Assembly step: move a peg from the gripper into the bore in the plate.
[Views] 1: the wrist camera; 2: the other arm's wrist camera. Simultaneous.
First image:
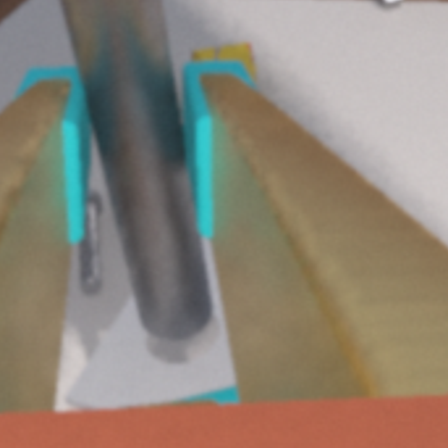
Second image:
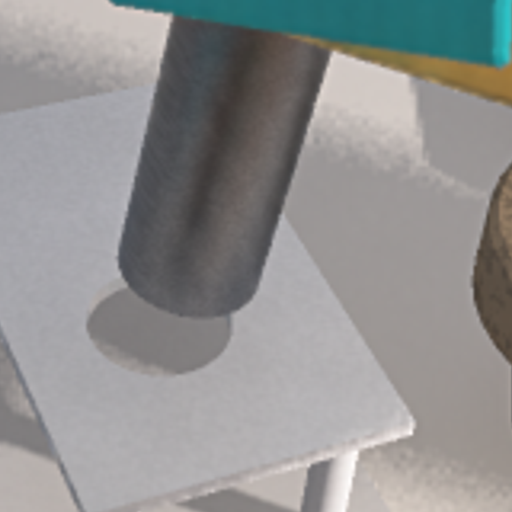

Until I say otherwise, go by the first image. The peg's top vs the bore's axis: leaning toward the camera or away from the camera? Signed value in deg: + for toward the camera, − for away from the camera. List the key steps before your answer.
Leading end at x=176, y=314
50 mm back along its center line: x=136, y=120
If it were straight, that would be at x=109, y=109
The difference has a component of 17.1 px toward the camera
At about 3.11 px/mm, that's 17.1 / 3.11 = 5.5 mm
Its top leans asin(5.5 / 50) = 6° that way, so its leading end points away from the camera
So: 6
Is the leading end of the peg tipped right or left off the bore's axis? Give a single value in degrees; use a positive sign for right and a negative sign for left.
-4
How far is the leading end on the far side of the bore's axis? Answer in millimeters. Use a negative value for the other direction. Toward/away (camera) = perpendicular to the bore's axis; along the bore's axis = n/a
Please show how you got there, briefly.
The first image: leading end at x=176, y=314, bore at x=182, y=333
The second image: leading end at x=186, y=275, bore at x=159, y=321
Let g be the gap along the axis, d the offset away from the first image's camera, and s the offset to the right in the first image
s ≈ 0.1 mm
In the first image it looks 3.9 mm out along the axis: 0.7 g + 0.71 d = 3.9
In the second image it looks 2.4 mm across the axis (right is positive): -0.91 d + 0.43 s = 2.4
Solving: g = 8.2 mm, d = -2.6 mm
So: -2.6
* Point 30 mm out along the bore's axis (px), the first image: x=146, y=224
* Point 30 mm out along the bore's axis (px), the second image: x=175, y=103
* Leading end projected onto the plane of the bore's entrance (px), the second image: x=181, y=329
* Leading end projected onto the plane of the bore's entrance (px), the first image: x=185, y=342
